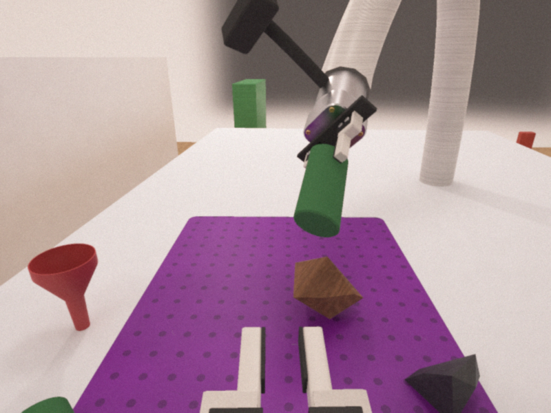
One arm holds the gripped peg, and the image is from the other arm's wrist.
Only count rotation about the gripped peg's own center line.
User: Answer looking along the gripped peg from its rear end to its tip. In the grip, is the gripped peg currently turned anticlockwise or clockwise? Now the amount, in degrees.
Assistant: 11.1° clockwise
